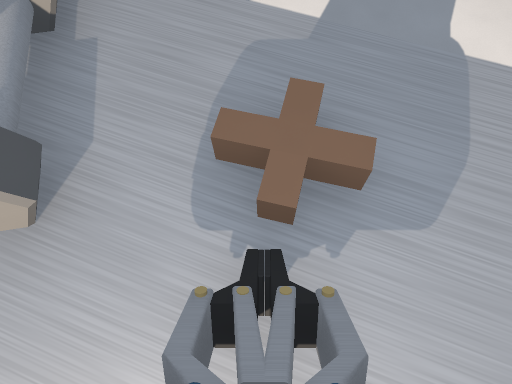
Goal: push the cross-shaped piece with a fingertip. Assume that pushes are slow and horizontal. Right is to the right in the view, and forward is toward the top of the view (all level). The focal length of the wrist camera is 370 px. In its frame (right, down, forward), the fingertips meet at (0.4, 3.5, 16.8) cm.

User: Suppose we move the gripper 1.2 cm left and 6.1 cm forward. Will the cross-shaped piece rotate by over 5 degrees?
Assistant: Yes.

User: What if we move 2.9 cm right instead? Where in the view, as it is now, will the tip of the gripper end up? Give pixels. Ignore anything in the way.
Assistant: (328, 268)

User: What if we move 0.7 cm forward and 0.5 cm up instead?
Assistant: (264, 251)
